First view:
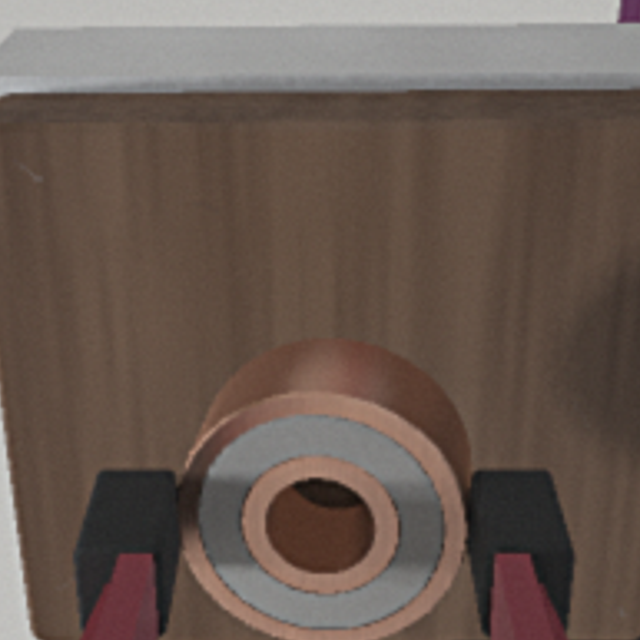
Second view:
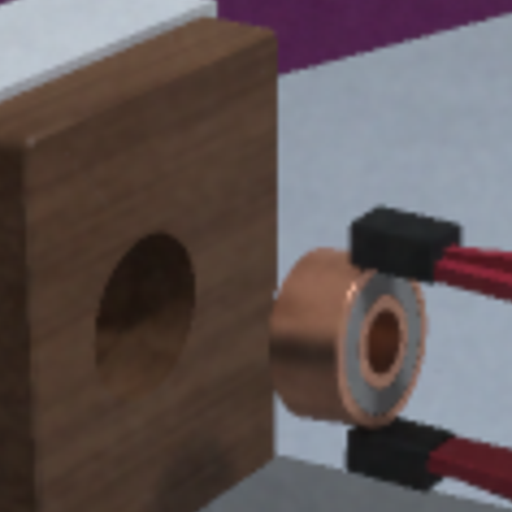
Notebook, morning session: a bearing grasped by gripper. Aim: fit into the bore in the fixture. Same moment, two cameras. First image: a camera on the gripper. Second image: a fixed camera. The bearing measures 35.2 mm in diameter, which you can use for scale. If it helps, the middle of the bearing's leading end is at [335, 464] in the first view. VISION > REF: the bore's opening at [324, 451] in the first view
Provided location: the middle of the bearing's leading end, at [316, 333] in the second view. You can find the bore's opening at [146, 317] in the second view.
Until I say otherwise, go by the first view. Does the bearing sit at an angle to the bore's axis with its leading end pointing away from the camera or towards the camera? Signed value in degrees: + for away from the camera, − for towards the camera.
0

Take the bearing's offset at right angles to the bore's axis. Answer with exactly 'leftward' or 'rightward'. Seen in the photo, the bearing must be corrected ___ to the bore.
leftward

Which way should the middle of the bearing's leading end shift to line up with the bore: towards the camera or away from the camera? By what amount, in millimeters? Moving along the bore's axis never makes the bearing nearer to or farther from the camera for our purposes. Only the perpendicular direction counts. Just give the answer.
away, 14.7 mm

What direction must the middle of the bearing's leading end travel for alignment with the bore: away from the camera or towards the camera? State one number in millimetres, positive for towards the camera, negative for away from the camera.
-14.7

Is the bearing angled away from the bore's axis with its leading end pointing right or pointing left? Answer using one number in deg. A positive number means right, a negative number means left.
7

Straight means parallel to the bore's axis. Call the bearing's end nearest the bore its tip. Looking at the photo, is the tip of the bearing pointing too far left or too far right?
It's pointing too far right.

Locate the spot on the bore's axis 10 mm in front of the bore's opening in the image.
[324, 482]

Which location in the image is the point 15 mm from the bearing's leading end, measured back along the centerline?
[321, 523]

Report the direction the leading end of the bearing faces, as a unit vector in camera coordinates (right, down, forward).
[0.12, -0.49, 0.86]

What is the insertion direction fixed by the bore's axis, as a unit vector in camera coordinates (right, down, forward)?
[0.00, -0.50, 0.87]

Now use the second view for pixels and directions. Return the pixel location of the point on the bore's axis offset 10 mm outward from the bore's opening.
[186, 327]

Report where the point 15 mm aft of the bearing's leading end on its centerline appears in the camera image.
[379, 341]

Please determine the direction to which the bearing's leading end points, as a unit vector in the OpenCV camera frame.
[-0.87, -0.10, 0.47]

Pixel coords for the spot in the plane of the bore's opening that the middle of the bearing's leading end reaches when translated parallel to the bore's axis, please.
[187, 300]

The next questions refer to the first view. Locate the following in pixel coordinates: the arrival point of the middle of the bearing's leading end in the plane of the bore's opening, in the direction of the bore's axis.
[333, 363]
